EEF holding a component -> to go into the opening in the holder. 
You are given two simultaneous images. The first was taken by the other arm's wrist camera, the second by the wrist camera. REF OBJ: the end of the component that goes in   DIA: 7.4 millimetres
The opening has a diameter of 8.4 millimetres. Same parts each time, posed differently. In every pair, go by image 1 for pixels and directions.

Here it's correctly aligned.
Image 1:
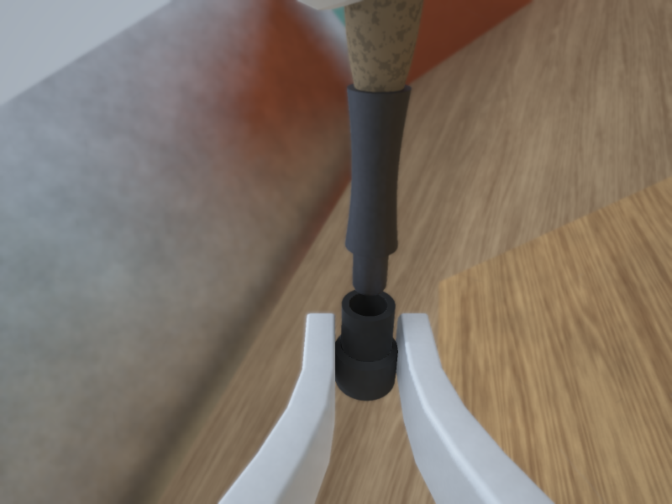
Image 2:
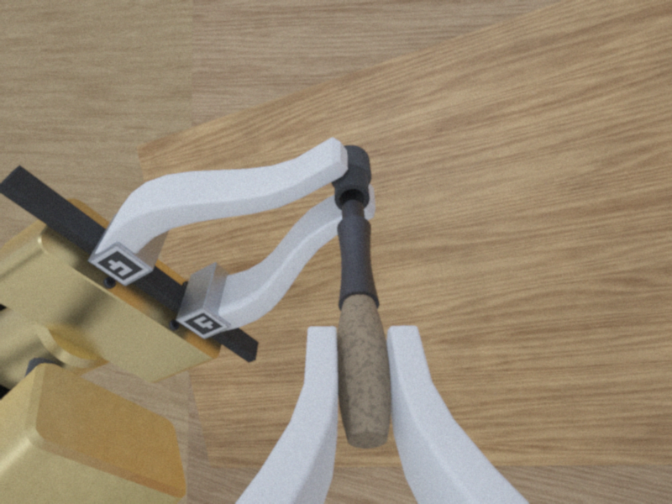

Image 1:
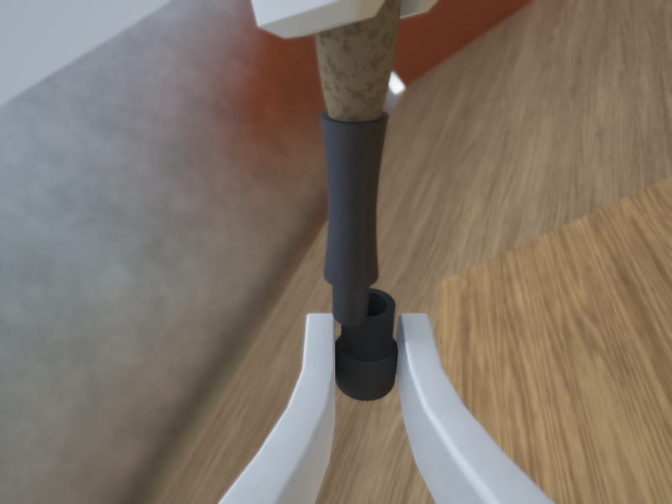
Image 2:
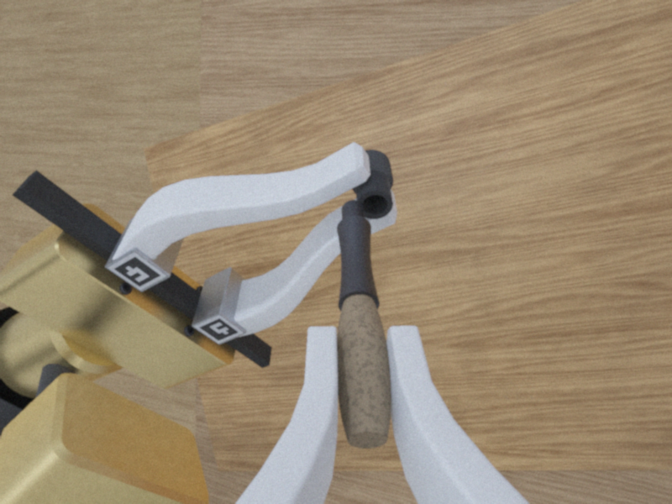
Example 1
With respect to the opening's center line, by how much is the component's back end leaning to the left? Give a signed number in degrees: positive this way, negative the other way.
0
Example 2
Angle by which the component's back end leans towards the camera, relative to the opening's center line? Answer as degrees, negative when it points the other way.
0
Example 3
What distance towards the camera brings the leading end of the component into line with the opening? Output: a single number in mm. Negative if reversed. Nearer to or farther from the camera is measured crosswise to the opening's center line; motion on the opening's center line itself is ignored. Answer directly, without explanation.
-6.4
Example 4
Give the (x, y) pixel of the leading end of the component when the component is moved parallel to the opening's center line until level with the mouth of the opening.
(350, 321)
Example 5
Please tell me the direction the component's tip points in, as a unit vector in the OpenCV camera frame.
[0.00, 0.86, 0.52]

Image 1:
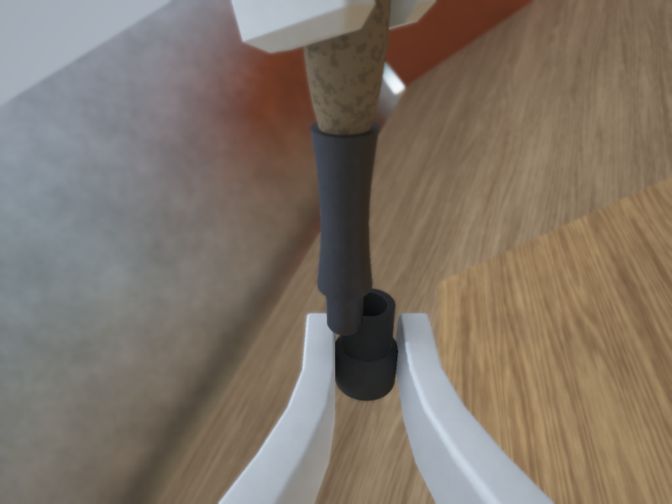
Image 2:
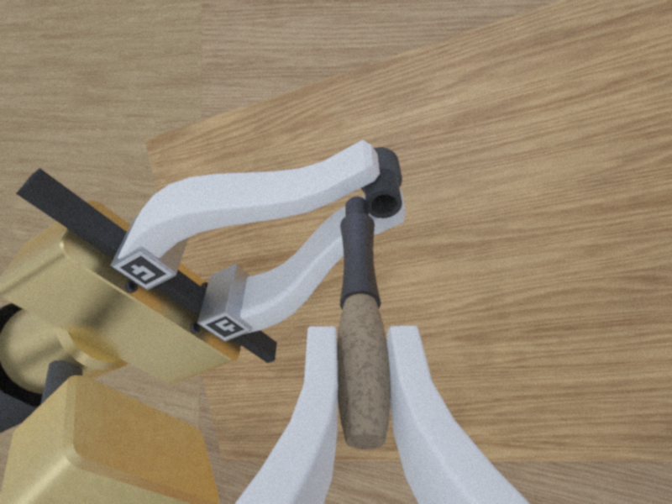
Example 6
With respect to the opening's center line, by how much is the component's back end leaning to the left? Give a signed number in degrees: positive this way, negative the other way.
1
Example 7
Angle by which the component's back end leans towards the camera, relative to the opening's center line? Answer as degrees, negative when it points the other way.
1
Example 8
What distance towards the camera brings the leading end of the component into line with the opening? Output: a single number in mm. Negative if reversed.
-7.6
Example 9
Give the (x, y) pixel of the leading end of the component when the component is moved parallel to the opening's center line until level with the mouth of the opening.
(344, 325)
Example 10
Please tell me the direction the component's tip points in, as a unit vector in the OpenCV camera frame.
[0.01, 0.85, 0.53]

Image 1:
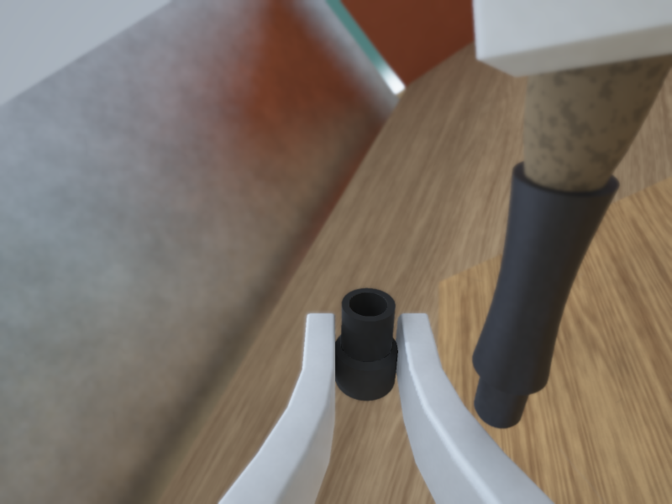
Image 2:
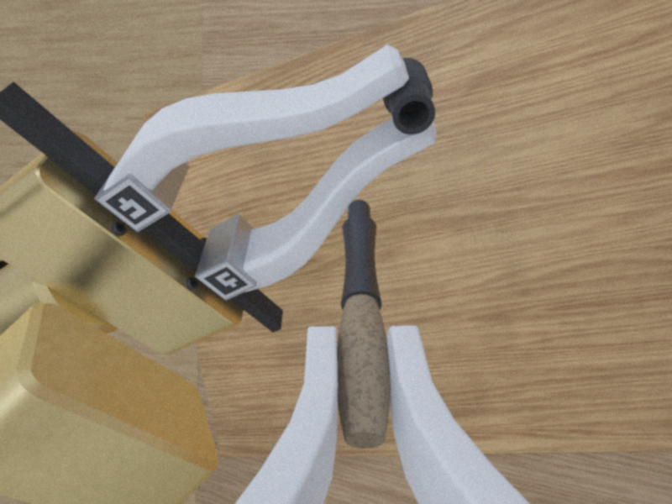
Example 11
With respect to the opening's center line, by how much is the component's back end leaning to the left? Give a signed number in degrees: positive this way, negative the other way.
1
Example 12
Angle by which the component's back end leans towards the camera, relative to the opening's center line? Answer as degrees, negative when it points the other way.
2
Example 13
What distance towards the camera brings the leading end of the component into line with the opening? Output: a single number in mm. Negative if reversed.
-23.1
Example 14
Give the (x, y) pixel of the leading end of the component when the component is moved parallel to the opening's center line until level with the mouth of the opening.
(495, 414)
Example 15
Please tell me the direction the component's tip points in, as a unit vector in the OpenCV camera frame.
[0.02, 0.84, 0.54]

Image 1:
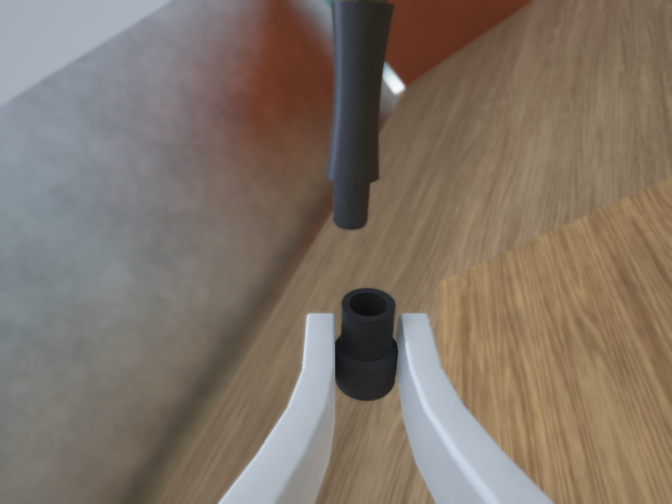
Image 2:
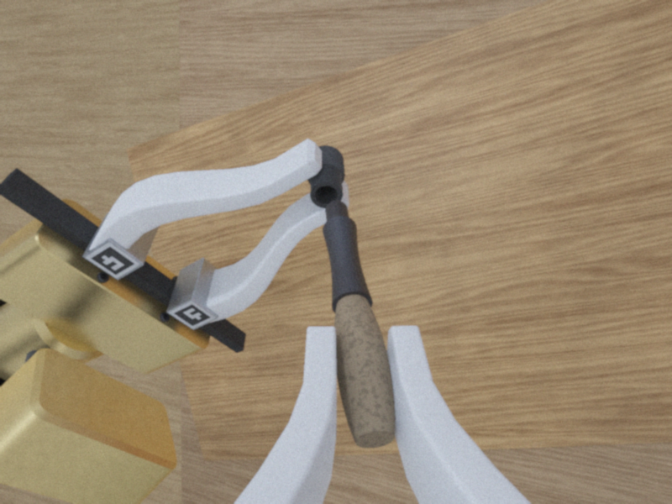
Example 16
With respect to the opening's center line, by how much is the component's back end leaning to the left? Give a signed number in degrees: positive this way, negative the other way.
-2
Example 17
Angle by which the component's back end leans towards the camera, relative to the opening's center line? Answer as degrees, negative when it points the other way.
-4
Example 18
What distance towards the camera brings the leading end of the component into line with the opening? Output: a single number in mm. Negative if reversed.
6.0
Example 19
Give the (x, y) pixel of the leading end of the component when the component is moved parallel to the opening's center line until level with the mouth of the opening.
(348, 287)
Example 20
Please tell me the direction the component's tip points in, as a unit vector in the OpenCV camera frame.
[-0.04, 0.88, 0.47]
